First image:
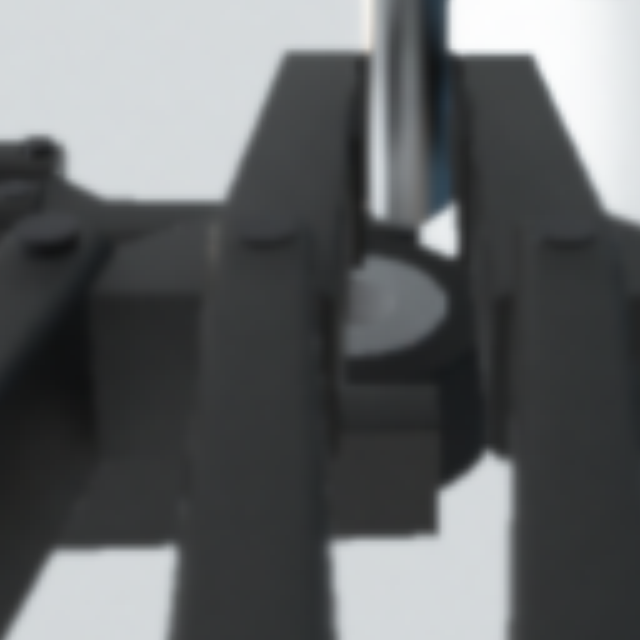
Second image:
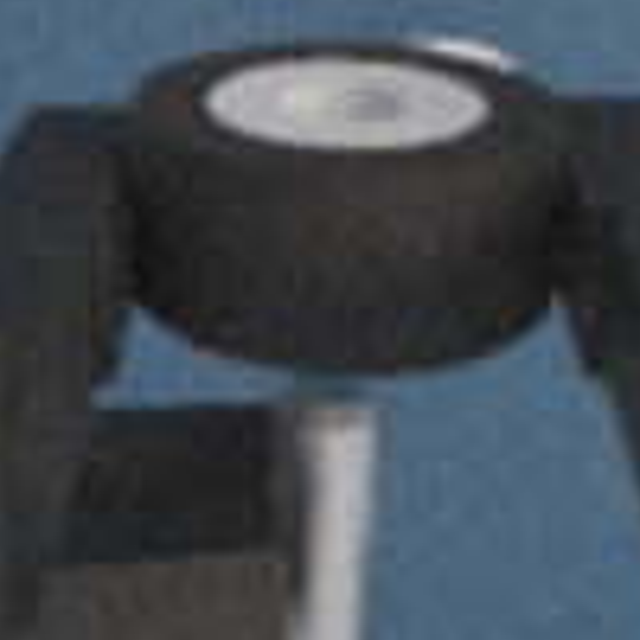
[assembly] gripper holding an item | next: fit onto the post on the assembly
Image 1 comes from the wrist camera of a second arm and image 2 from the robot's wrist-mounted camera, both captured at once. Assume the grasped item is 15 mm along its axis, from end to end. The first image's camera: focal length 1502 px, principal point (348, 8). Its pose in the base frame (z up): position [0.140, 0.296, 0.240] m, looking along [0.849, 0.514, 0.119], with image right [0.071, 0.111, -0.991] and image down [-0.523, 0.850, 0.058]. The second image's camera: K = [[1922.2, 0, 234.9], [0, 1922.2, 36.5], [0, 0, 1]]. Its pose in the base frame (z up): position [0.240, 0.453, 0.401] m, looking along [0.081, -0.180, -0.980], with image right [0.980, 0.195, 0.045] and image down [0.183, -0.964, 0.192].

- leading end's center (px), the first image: (353, 302)
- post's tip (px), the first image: (409, 212)
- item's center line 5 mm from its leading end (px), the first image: (353, 341)
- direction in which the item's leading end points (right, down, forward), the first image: [-0.01, -0.93, -0.36]
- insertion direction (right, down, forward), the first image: [-0.02, -0.92, -0.39]
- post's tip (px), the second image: (328, 388)
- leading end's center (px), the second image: (340, 288)
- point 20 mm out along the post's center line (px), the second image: (345, 155)
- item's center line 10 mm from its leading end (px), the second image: (344, 165)
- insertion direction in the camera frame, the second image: [-0.05, 0.96, 0.27]
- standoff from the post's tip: 11.4 mm
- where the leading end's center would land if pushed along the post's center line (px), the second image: (331, 424)
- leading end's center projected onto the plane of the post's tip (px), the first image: (351, 213)
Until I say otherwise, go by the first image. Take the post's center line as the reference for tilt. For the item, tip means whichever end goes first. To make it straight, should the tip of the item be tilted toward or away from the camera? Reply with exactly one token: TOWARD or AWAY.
TOWARD
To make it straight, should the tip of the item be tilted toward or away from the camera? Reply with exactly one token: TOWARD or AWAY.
TOWARD
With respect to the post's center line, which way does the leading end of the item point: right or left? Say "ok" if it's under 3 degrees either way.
ok
